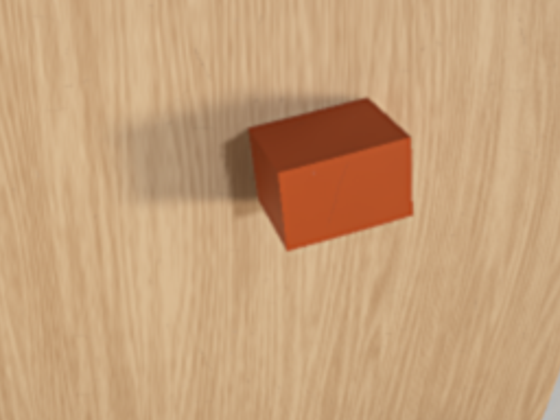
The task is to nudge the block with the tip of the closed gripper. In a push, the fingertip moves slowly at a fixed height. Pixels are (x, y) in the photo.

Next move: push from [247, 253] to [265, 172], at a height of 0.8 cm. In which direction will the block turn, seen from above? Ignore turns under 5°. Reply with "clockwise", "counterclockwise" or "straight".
clockwise
